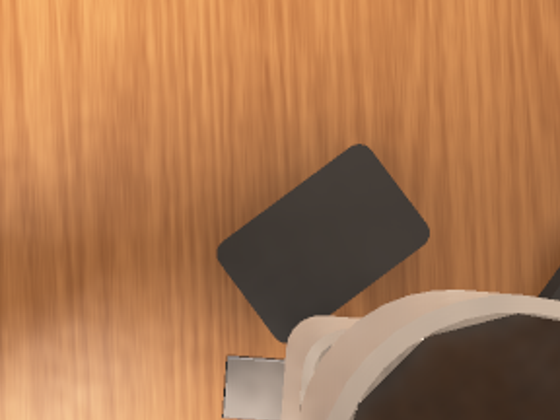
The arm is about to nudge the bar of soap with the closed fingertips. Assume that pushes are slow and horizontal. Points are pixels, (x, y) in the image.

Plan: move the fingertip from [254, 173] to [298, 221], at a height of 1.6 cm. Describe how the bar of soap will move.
It slides along with almost no turn.
